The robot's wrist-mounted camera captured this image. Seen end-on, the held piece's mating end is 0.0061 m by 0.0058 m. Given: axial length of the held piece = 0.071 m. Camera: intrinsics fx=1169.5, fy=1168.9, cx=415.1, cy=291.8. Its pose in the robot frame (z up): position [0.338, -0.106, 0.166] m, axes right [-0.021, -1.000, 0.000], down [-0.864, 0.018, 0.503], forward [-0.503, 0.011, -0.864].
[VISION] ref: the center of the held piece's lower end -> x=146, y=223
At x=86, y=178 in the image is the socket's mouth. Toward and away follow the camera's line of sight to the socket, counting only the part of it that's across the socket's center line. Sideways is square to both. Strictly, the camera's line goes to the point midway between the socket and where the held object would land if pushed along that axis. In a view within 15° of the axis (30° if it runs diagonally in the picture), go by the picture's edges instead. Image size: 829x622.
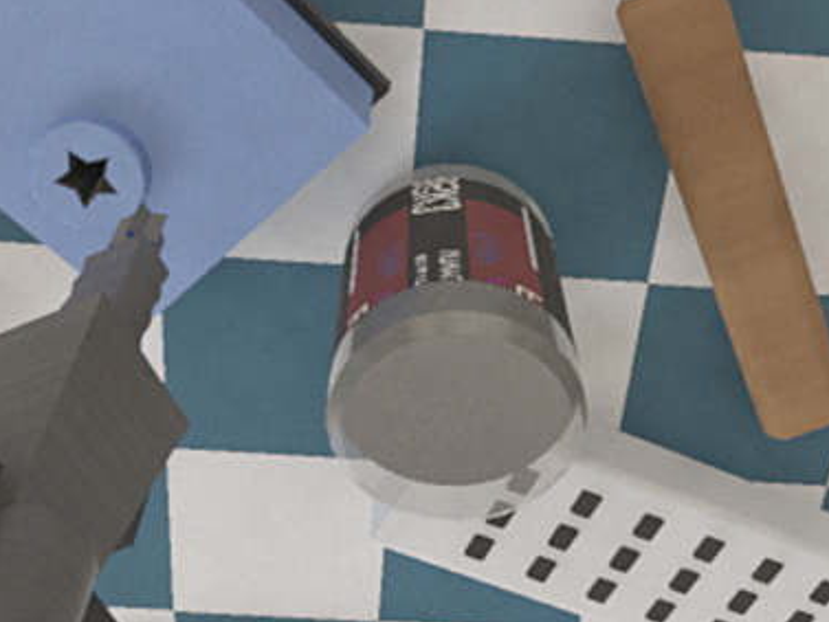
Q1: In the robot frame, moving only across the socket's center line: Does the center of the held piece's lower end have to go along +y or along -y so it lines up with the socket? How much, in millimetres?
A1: 10.3 mm +y
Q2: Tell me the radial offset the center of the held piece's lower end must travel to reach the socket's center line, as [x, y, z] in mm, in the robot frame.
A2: [0.9, 10.3, 0.0]
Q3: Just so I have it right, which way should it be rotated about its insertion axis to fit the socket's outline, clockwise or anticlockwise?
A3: Anticlockwise
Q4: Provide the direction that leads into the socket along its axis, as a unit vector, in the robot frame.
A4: [0.00, 0.00, -1.00]
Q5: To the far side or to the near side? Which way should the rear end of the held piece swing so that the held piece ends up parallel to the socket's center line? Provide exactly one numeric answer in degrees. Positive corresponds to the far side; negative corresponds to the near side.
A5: 0
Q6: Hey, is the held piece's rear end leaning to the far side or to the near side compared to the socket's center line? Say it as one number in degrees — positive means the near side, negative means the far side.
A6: 0
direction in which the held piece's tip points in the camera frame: [0.00, -0.50, 0.86]
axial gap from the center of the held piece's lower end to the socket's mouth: 11.9 mm
